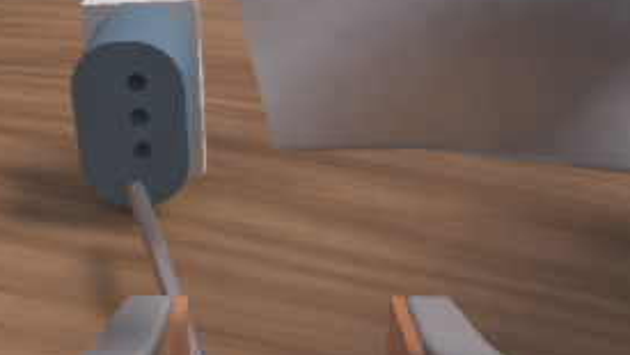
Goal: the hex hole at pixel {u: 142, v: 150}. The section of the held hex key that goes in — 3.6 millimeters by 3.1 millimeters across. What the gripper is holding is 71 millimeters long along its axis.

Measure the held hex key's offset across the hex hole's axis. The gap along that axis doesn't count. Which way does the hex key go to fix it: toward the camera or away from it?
Toward the camera, 3 mm.
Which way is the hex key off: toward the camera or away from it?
Away from the camera, 3 mm.
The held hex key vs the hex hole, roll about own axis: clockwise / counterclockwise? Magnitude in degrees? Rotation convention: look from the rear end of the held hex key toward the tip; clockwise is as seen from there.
Unclear from this view: probably between 24° clockwise and 11° counterclockwise. I'd look again from closer, or from another side.
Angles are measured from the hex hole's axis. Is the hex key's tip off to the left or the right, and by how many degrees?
The left, 17°
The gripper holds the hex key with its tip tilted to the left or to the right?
The tip is tilted to the left.
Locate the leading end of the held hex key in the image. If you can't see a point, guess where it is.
(135, 188)
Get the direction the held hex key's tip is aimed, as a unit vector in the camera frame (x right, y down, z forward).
[-0.29, -0.63, 0.72]
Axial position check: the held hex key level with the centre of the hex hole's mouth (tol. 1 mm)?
No
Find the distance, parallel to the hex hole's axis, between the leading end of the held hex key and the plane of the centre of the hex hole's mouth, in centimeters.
1.0 cm
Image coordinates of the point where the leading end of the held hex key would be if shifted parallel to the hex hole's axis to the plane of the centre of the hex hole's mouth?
(141, 165)
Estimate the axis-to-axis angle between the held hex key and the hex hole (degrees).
17°
